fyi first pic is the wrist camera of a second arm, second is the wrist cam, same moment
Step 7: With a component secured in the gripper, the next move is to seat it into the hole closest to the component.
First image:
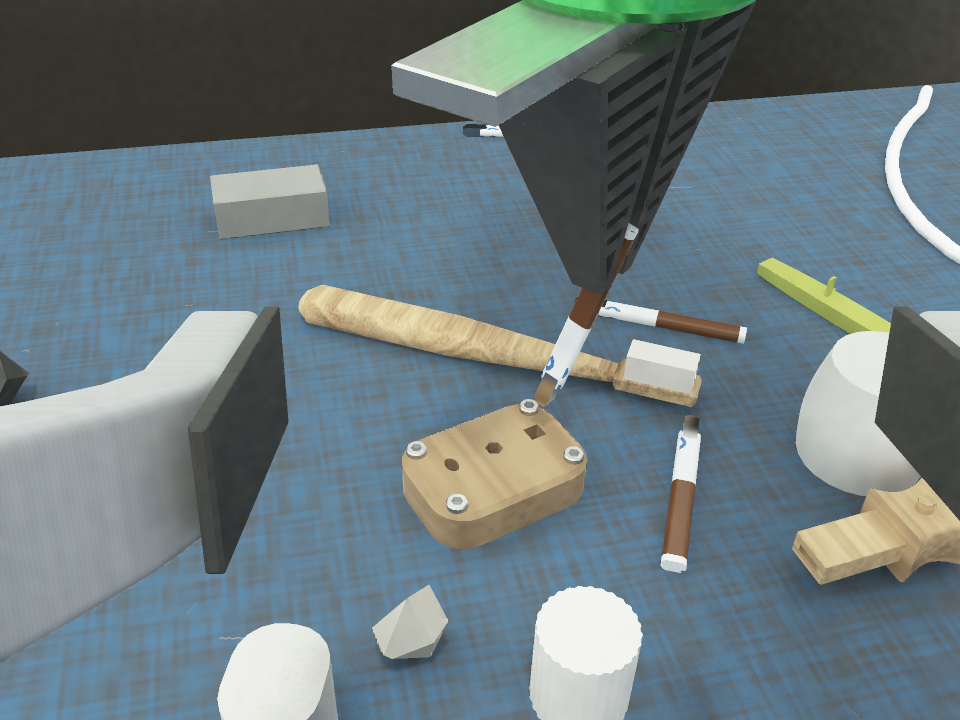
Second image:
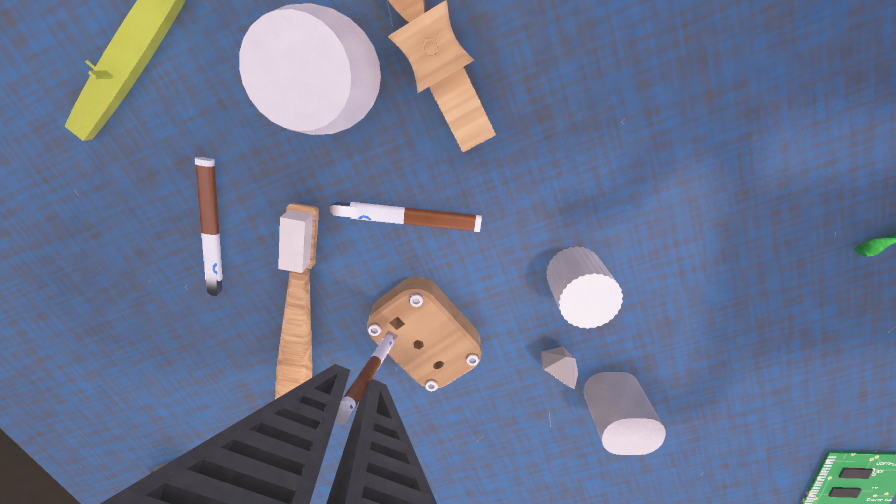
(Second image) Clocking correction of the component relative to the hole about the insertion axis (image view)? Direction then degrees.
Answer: CW 24 deg
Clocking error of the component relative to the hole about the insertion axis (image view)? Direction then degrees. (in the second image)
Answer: CCW 24 deg
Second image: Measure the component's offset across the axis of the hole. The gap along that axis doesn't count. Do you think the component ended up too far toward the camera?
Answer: Yes
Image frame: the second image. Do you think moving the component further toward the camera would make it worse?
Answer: Yes
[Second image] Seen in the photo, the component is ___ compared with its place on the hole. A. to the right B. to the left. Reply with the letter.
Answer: B
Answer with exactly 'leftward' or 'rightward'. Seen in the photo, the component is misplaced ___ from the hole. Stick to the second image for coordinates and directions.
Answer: leftward
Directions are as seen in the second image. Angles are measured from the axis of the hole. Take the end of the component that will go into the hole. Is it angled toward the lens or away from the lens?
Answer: Away from the lens
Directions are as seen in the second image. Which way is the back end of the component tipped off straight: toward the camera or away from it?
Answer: The back end is tipped toward the camera.
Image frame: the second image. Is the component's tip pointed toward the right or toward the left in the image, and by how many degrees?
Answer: Toward the right, 7°
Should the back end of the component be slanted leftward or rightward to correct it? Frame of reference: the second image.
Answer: It should be slanted rightward.
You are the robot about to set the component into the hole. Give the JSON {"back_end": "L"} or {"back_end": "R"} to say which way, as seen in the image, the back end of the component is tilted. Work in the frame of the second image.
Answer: {"back_end": "L"}
